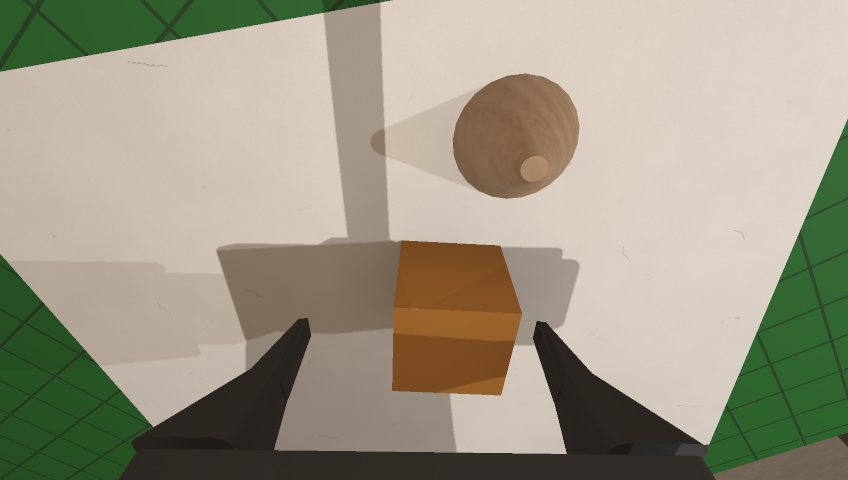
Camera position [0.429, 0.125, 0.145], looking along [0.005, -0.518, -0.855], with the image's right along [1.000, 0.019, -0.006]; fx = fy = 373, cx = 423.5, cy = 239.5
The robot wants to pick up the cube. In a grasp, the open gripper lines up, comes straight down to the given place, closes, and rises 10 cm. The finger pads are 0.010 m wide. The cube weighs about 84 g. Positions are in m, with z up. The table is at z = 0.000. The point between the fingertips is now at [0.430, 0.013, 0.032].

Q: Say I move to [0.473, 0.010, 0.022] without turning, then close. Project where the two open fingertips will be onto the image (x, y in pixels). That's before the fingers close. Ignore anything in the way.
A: [416, 317] and [626, 320]

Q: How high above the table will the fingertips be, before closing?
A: 0.022 m

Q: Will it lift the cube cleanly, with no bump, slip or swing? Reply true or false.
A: false

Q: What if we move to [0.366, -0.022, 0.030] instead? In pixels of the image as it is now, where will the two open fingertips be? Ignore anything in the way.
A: [184, 377] and [383, 379]

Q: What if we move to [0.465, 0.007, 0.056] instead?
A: [390, 387] and [642, 390]

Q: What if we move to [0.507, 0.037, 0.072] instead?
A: [527, 371] and [847, 375]

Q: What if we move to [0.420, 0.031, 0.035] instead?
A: [275, 298] and [519, 302]
